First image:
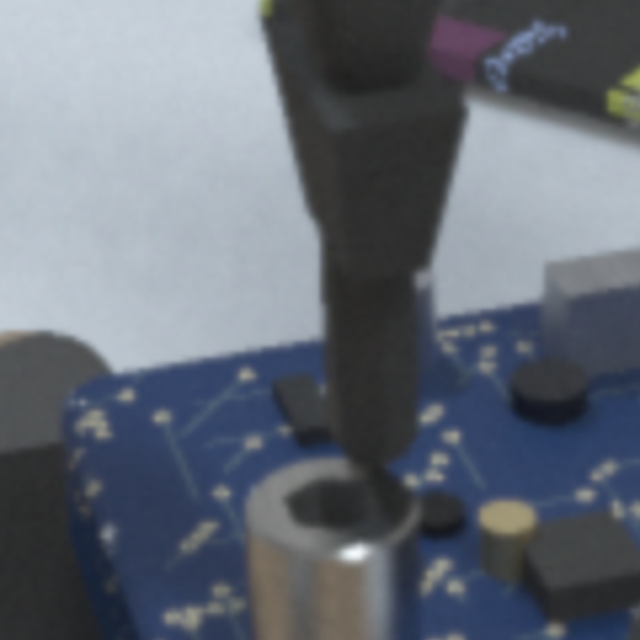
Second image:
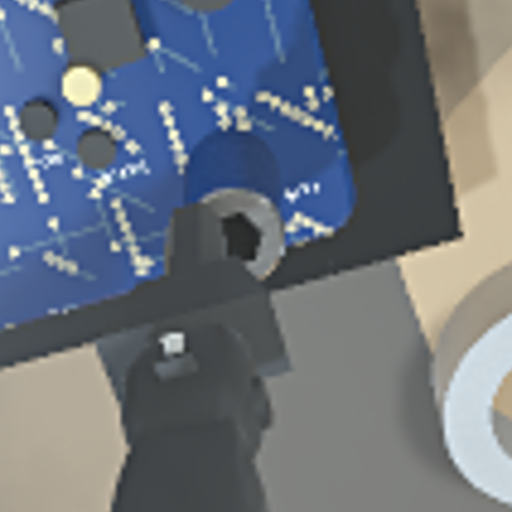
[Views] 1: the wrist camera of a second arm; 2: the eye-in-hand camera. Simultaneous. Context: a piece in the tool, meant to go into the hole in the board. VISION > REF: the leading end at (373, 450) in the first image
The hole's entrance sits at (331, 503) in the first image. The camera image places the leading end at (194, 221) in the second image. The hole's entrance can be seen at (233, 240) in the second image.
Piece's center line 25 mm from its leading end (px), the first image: (363, 112)
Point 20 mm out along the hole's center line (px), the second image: (237, 330)
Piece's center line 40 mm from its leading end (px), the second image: (192, 425)
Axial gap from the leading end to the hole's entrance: 1 mm
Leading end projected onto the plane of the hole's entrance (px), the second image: (194, 216)
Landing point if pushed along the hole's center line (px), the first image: (373, 466)

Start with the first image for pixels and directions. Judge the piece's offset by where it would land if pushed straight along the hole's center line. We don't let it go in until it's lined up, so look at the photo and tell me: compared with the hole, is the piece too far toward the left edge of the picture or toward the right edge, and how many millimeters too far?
Toward the right edge, 3 mm

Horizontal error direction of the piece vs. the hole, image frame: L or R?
R

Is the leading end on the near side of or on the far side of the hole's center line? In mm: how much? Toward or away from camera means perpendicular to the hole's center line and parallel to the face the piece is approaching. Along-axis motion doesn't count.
Far side, 4 mm

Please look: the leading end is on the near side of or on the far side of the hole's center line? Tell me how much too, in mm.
Far side, 4 mm

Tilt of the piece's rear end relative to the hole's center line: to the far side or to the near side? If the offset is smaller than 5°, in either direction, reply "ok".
ok

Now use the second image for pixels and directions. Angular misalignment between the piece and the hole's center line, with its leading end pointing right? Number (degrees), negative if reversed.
-0.1

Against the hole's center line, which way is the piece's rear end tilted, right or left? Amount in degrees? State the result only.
Right, 0.1°
